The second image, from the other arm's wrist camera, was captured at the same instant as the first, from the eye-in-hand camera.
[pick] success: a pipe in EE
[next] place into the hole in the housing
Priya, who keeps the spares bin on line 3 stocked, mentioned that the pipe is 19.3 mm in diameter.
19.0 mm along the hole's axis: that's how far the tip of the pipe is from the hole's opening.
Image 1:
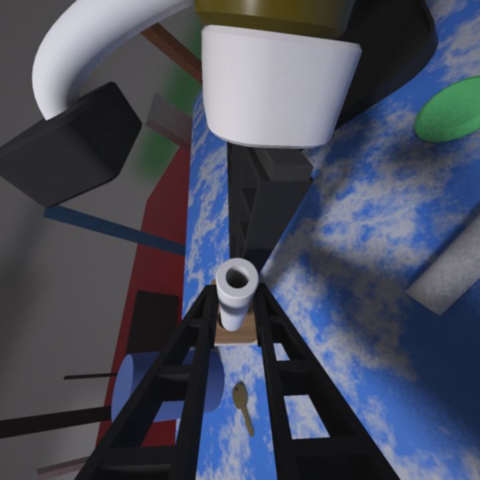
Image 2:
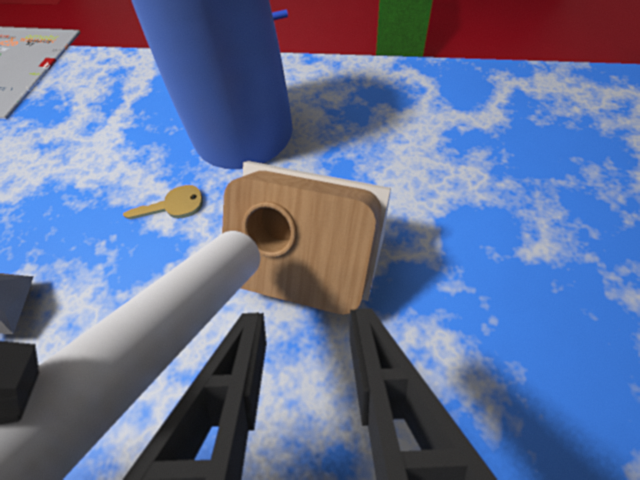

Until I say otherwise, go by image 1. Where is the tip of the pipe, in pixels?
[232, 319]
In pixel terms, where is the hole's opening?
[227, 317]
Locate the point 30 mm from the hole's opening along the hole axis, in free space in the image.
[226, 312]
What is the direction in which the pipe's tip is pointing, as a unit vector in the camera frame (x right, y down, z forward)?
[-0.07, 0.49, 0.87]
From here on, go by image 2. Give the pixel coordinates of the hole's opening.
[267, 230]
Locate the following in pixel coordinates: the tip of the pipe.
[236, 254]
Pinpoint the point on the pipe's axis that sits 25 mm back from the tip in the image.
[202, 285]
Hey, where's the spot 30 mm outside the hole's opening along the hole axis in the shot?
[234, 256]
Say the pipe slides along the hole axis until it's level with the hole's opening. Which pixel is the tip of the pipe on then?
[257, 239]
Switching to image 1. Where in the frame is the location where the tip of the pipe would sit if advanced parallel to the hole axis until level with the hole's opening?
[232, 322]
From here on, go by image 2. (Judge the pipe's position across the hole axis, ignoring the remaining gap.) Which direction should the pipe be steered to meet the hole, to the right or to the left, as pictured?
It should be steered to the right.
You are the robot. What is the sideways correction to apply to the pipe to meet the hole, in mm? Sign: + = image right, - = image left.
+5 mm
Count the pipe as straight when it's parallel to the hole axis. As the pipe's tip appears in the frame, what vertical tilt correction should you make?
Tip tilted down
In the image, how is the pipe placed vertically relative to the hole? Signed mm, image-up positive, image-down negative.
-4 mm
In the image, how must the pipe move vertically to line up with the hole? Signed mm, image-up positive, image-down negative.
+4 mm
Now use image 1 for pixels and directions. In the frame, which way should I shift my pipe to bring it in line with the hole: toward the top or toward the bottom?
top
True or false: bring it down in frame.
False
